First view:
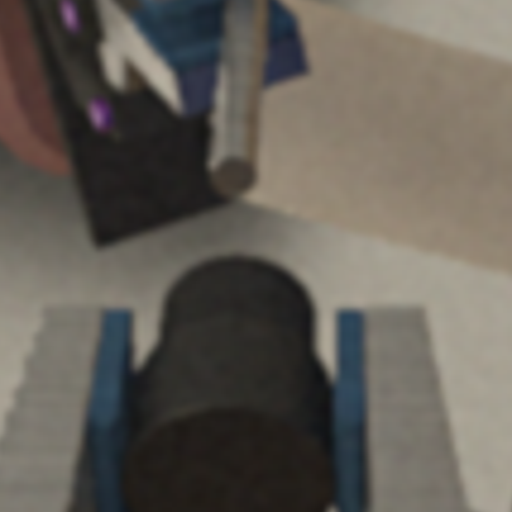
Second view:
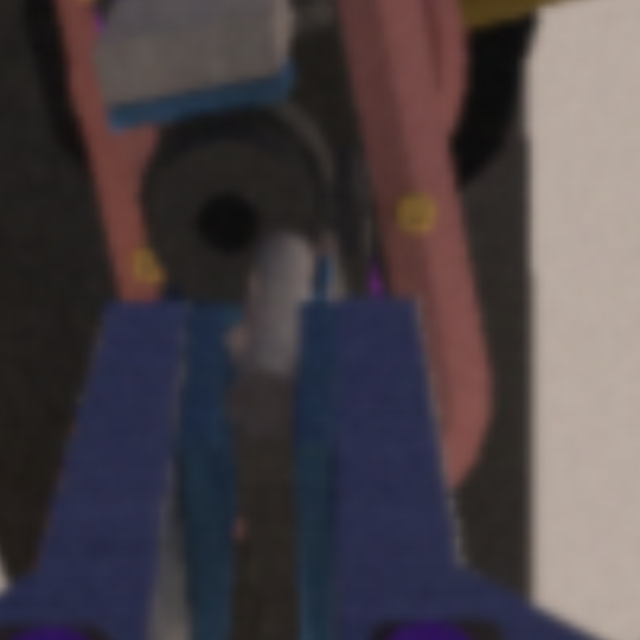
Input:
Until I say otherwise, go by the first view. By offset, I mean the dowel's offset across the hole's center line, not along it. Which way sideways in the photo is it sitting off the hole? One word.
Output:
left

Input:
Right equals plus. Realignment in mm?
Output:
1.4 mm

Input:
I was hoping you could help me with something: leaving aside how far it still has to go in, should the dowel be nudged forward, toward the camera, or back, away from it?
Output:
back
